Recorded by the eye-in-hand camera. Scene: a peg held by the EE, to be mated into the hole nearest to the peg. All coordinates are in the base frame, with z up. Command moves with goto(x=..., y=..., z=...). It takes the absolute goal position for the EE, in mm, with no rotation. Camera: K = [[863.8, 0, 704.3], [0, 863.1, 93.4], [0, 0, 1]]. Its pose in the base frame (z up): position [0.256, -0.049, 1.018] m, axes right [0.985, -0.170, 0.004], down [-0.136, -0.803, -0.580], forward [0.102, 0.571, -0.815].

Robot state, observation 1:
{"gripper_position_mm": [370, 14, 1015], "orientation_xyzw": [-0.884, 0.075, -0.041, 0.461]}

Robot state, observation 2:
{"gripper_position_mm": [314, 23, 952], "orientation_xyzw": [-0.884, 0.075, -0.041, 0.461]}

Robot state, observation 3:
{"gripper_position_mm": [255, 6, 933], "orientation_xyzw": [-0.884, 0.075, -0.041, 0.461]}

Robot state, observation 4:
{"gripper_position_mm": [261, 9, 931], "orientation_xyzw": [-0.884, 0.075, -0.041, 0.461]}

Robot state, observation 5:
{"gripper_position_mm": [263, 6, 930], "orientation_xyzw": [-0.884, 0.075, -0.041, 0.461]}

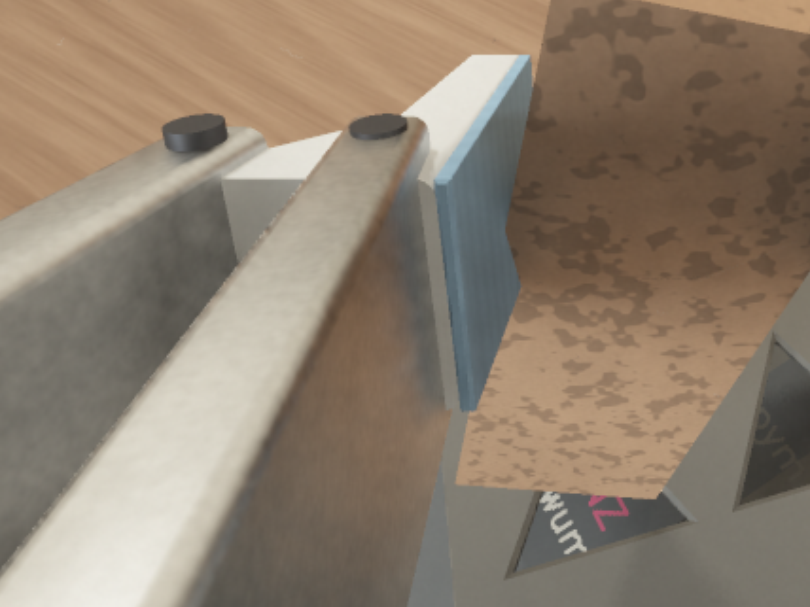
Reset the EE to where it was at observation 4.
goto(x=261, y=9, z=931)
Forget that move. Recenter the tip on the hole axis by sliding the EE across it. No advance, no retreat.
goto(x=265, y=2, z=930)
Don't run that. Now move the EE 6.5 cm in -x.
goto(x=198, y=6, z=930)
